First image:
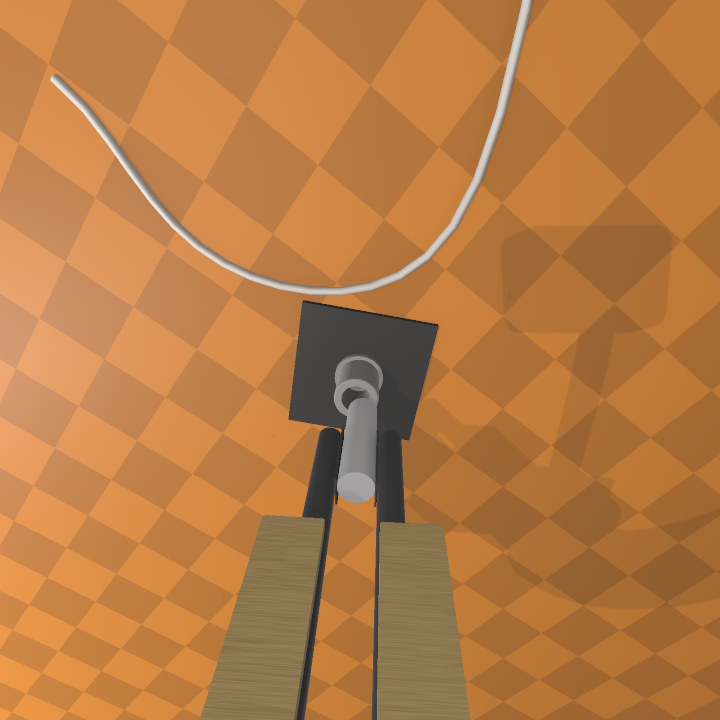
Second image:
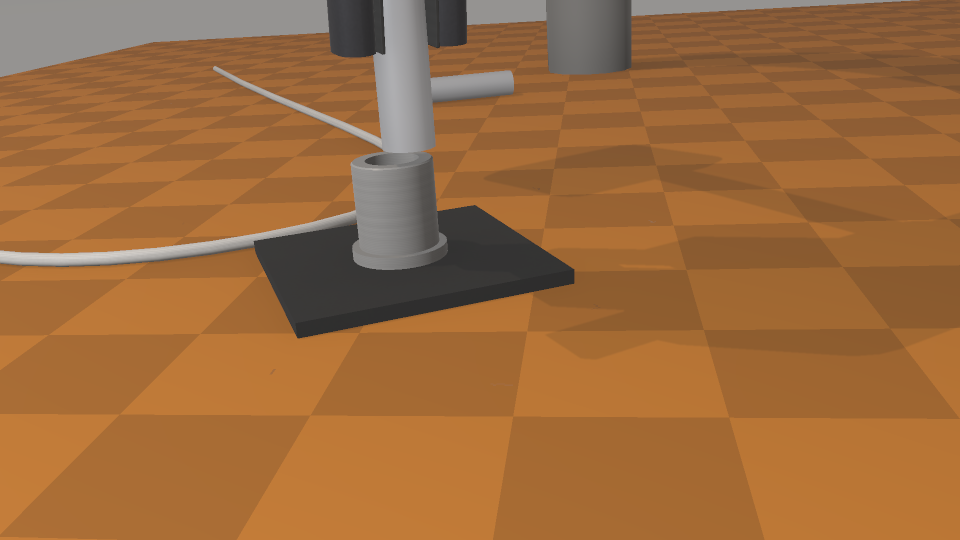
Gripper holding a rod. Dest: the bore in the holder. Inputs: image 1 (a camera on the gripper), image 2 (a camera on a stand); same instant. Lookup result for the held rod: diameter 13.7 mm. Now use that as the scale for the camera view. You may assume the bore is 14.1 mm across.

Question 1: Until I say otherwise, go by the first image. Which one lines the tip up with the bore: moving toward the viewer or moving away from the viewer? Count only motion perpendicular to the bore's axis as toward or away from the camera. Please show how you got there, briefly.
The first image: tip at (362, 410), bore at (356, 399)
The second image: tip at (409, 147), bore at (391, 158)
Let g be the gap along the axis, d the offset away from the first image's camera, and s the offset to the right in the first image
s ≈ 3.6 mm
In the first image it looks 4.9 mm out along the axis: 0.48 g + 0.88 d - 0.02 s = 4.9
In the second image it looks 2.6 mm out along the axis: 0.98 g - 0.2 d + 0.07 s = 2.6
Solving: g = 3.2 mm, d = 3.9 mm
Answer: toward
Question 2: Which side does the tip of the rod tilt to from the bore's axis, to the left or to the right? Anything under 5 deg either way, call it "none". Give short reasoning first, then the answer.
Tip at (362, 410)
50 mm back along its center line: (356, 480)
If it were straight, that would be at (356, 480)
The difference has a component of 0.0 px to the left
At about 2.74 px/mm, that's 0.0 / 2.74 = 0.0 mm
Its back end leans asin(0.0 / 50) = 0° that way
Answer: none
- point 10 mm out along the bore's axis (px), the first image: (354, 410)
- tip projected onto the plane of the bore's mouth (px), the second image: (410, 159)
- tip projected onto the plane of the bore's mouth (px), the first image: (363, 407)
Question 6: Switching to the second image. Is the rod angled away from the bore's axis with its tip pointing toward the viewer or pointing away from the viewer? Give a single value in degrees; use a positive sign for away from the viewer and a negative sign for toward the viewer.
0
